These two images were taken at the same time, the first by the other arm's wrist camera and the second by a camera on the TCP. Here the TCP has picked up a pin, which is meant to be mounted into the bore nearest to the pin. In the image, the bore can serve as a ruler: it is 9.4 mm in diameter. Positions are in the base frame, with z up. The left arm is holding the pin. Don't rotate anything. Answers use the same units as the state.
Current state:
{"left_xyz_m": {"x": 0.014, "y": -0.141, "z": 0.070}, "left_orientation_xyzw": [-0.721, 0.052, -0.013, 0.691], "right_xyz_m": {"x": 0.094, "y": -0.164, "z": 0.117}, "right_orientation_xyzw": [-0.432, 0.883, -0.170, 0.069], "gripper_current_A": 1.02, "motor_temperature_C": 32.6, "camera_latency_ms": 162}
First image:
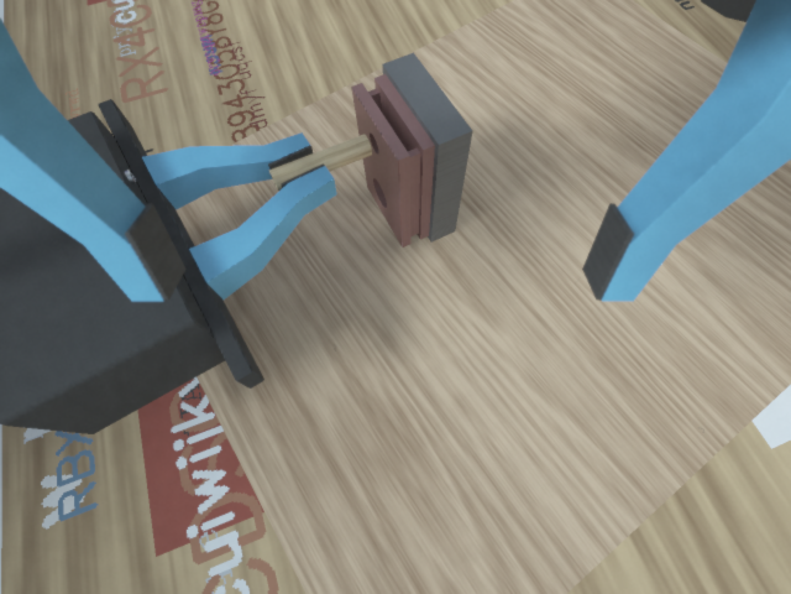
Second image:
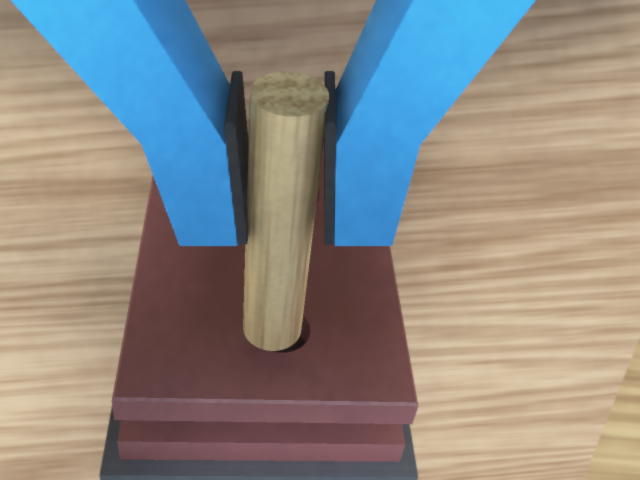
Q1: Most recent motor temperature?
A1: 32.6 C
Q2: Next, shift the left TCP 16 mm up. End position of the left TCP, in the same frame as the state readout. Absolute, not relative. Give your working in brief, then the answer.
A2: Now at {"x": 0.014, "y": -0.141, "z": 0.070}
Move by {"x": 0.000, "y": 0.000, "z": 0.016}
x: 0.014 + 0.000 = 0.014
y: -0.141 + 0.000 = -0.141
z: 0.070 + 0.016 = 0.086
Answer: {"x": 0.014, "y": -0.141, "z": 0.086}
